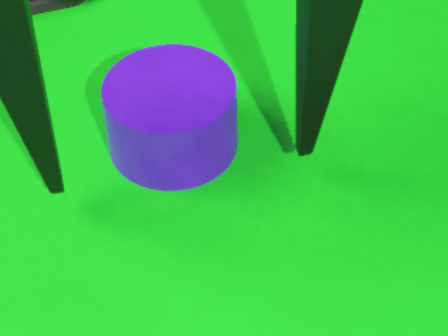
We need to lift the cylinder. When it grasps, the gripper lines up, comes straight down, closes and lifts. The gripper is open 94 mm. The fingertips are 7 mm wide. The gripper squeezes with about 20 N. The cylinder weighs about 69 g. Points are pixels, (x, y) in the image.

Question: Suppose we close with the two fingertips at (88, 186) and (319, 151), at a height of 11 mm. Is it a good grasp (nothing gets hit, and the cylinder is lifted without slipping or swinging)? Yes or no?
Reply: No
